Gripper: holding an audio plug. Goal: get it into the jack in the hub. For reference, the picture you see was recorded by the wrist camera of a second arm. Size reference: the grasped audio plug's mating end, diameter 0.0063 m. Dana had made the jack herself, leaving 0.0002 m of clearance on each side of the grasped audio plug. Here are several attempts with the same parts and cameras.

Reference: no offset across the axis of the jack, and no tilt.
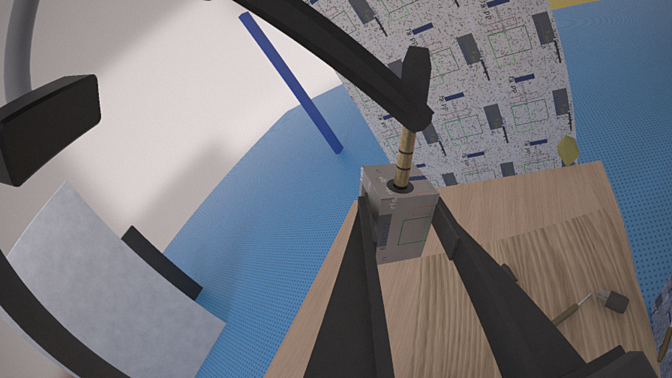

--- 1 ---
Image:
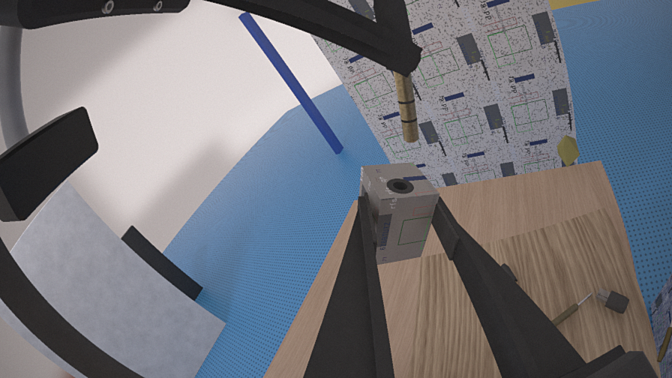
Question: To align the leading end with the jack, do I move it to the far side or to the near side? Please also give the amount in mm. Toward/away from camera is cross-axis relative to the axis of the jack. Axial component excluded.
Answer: 2.8 mm to the far side
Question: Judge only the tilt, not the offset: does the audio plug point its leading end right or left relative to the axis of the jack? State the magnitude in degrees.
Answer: 14° right
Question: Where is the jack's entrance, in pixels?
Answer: (400, 185)
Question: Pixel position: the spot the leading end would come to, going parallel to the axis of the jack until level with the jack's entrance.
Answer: (403, 189)

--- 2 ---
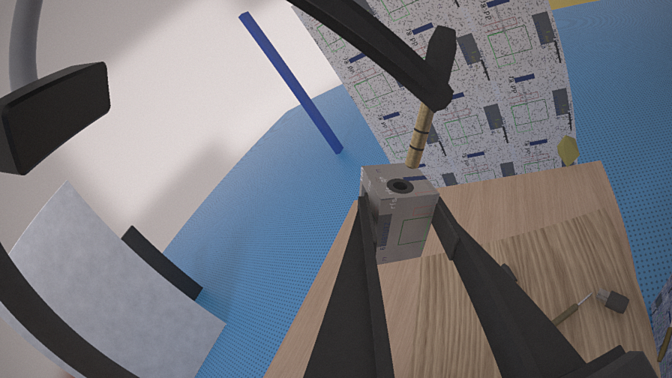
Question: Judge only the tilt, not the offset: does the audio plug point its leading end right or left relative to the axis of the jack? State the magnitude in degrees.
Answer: 6° left
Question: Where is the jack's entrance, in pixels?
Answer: (400, 185)
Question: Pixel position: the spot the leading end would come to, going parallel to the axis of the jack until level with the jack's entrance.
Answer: (407, 186)

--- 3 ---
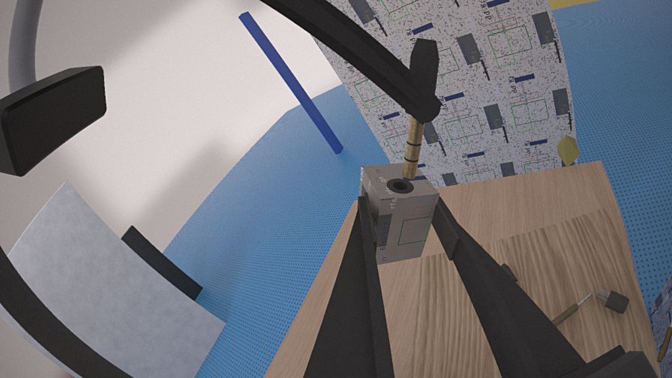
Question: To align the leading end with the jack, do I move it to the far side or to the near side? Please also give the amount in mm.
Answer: 2.4 mm to the near side
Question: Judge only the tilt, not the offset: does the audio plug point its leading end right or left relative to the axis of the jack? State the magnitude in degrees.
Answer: 0°
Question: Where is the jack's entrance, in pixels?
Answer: (400, 185)
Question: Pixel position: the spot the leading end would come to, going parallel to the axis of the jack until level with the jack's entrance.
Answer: (406, 184)

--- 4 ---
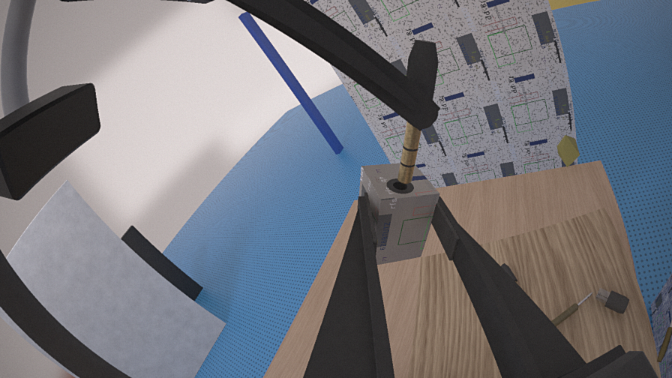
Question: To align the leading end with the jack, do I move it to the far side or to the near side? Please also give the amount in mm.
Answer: 0.8 mm to the far side
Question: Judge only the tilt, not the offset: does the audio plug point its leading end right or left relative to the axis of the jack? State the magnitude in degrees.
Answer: 1° left
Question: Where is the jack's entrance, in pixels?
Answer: (400, 185)
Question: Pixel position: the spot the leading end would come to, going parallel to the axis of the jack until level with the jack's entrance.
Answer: (403, 187)

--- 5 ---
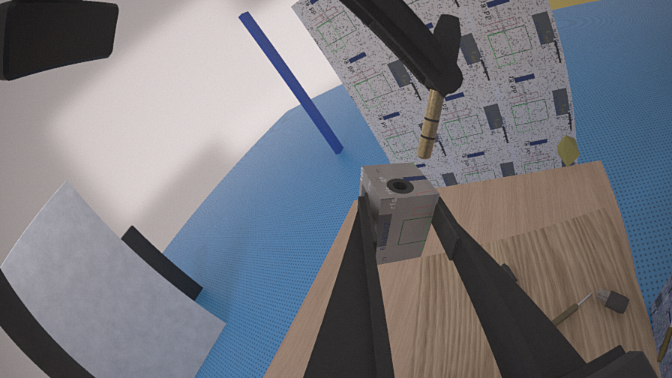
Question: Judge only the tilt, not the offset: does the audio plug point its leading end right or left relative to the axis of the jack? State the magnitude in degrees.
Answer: 3° left
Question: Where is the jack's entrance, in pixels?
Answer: (400, 185)
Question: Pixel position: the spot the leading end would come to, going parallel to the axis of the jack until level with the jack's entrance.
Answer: (417, 187)

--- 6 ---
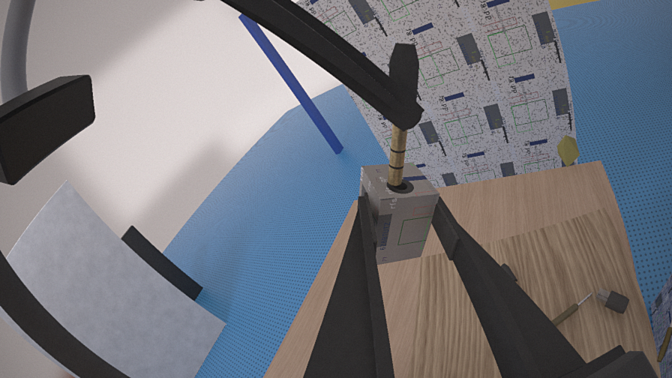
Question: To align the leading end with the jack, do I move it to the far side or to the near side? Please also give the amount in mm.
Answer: 0.9 mm to the far side
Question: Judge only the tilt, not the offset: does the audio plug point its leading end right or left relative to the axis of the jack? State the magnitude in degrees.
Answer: 2° right
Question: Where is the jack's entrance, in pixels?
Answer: (400, 185)
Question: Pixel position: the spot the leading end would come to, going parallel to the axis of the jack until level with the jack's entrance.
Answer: (394, 185)

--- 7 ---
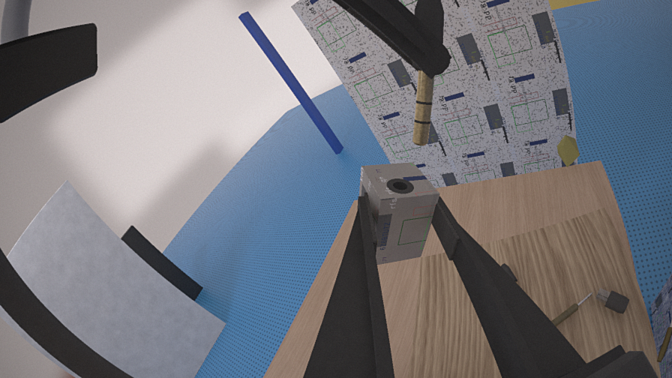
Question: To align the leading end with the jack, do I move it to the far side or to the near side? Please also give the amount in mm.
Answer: 2.8 mm to the far side
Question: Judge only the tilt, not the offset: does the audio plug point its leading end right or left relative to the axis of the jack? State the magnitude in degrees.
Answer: 3° right
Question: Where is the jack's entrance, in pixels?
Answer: (400, 185)
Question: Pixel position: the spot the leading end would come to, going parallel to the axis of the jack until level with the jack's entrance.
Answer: (410, 191)
